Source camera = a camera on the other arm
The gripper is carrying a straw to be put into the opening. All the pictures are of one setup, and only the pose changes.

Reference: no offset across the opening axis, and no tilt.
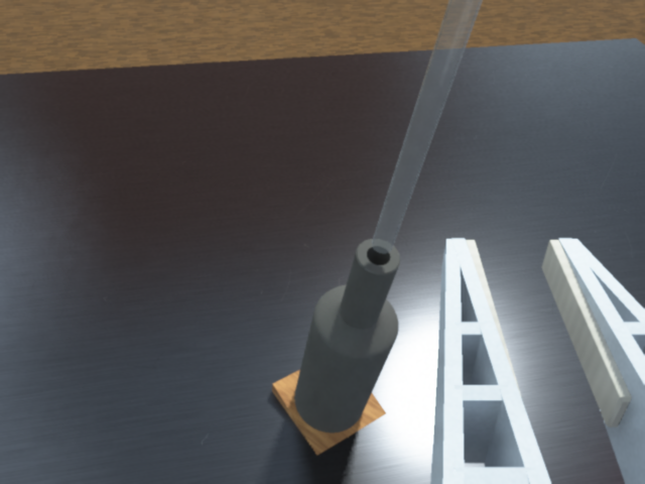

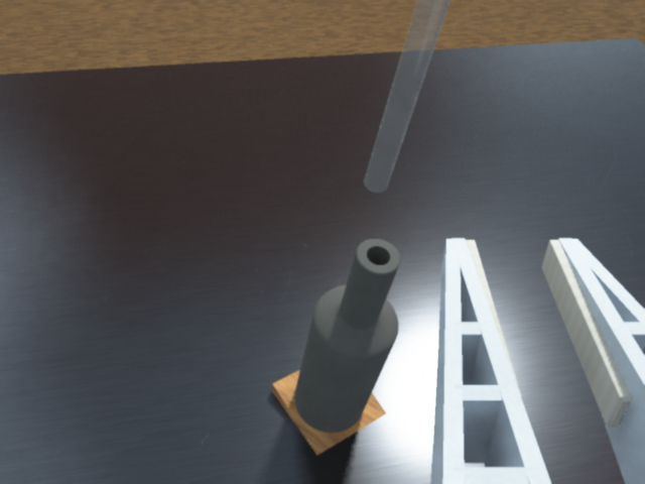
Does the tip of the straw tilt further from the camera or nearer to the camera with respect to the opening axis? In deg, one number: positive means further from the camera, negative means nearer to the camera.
0
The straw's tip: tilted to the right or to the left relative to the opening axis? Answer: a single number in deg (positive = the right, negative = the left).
-1
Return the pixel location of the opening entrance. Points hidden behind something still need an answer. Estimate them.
[378, 255]
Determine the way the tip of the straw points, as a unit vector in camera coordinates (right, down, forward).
[-0.15, 0.61, 0.78]

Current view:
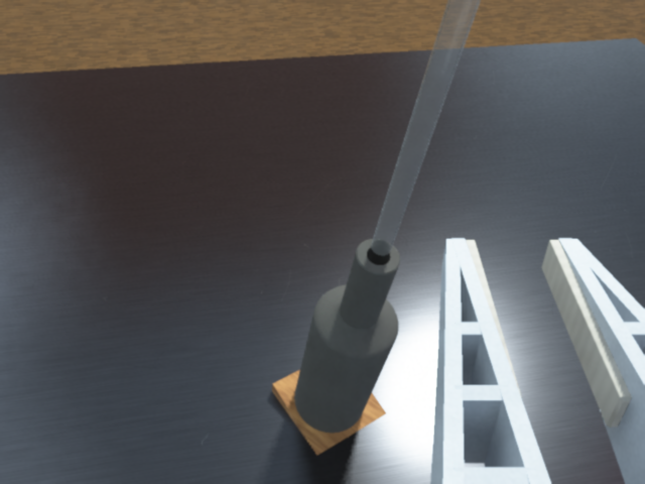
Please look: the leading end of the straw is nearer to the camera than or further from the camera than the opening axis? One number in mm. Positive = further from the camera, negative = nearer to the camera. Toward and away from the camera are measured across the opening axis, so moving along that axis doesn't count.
3.2
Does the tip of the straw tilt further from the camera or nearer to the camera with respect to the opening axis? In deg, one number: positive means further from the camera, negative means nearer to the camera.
0
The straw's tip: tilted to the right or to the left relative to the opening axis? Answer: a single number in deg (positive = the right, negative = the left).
0
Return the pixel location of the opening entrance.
[378, 255]
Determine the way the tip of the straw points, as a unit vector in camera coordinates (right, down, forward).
[-0.13, 0.62, 0.77]

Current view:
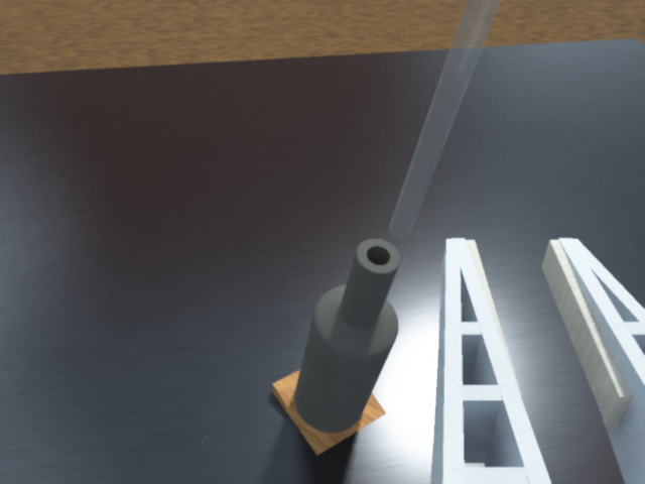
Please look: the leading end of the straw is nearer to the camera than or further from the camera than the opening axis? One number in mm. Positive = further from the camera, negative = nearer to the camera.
2.1
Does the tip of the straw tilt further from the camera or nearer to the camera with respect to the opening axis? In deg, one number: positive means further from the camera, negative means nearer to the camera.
0
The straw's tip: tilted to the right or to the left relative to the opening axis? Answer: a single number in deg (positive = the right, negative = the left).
0
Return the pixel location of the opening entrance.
[378, 255]
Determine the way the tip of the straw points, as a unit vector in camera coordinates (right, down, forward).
[-0.14, 0.62, 0.77]

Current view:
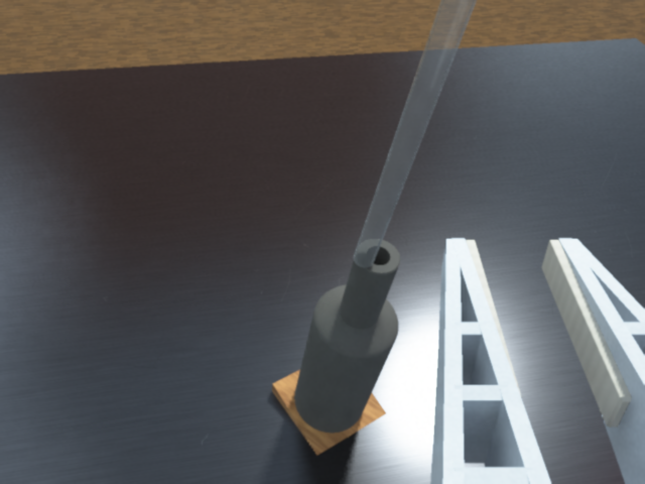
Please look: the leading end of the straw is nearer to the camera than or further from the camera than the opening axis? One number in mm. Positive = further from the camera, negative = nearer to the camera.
-3.2
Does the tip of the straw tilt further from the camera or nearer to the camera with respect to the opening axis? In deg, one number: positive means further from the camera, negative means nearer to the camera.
2
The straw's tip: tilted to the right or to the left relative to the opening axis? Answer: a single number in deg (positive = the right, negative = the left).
-2
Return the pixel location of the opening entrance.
[378, 255]
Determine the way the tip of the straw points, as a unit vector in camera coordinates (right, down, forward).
[-0.16, 0.59, 0.79]

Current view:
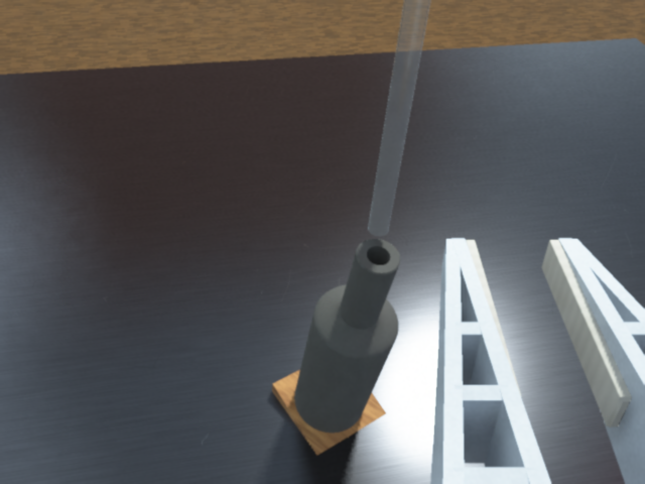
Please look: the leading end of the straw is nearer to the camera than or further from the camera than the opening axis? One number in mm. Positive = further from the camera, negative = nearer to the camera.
6.9
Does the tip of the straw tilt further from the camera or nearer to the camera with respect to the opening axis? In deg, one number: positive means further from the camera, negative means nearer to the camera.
-9
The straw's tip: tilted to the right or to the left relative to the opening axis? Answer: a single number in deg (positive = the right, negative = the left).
6
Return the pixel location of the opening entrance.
[378, 255]
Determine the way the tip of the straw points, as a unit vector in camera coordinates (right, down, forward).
[-0.08, 0.76, 0.65]

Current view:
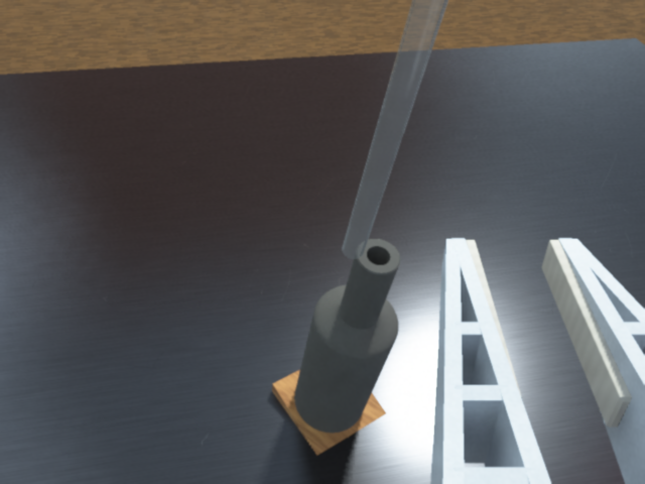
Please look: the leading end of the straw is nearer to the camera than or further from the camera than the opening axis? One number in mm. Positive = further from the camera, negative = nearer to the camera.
-6.8
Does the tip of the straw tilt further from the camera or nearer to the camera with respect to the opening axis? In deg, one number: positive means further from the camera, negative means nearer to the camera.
3
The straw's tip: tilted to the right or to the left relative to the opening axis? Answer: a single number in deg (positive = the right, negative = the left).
-1
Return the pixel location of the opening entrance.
[378, 255]
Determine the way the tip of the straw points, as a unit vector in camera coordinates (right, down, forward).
[-0.13, 0.57, 0.81]

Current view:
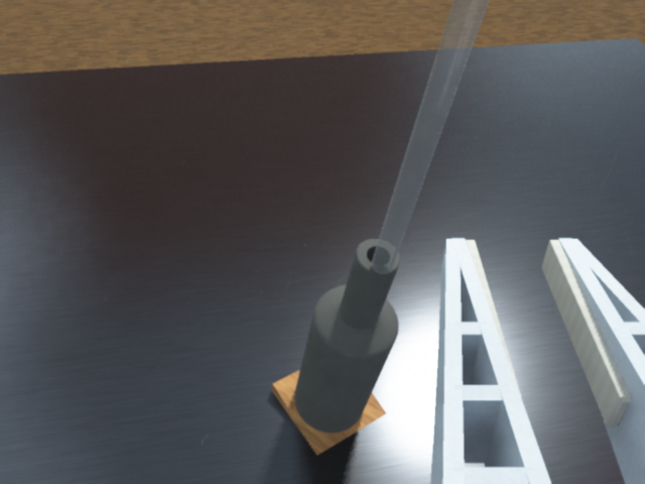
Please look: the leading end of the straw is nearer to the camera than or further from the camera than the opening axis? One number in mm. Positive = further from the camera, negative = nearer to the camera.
-4.3
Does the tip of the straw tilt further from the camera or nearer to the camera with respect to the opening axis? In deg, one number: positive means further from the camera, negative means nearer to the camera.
1
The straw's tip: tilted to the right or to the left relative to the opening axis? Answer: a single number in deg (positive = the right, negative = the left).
1
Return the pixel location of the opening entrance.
[378, 255]
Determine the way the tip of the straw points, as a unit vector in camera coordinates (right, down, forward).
[-0.12, 0.61, 0.79]
